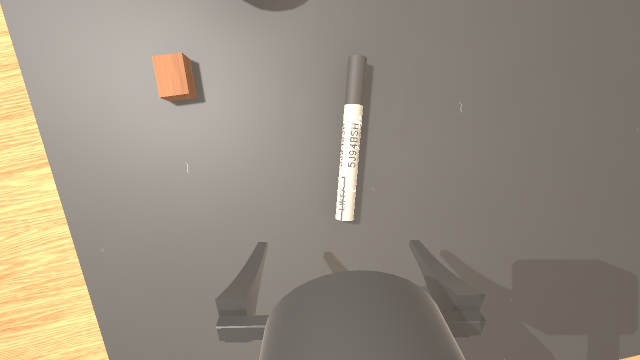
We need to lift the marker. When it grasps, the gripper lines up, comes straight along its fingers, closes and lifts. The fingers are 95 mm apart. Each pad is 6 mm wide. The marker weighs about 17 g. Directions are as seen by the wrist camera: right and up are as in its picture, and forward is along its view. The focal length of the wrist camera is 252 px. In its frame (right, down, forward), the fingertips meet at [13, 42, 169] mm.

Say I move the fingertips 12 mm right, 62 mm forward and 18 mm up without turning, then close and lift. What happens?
It's held firmly, and lifts cleanly.
